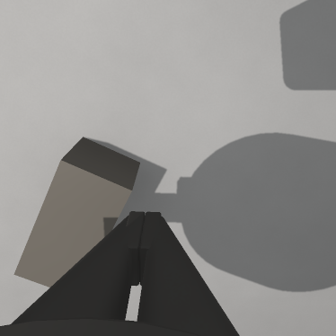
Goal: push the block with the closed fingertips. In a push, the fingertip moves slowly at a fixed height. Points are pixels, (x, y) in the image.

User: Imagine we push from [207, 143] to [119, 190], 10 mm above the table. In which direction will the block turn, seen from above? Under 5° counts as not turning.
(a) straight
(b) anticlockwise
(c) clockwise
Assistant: b
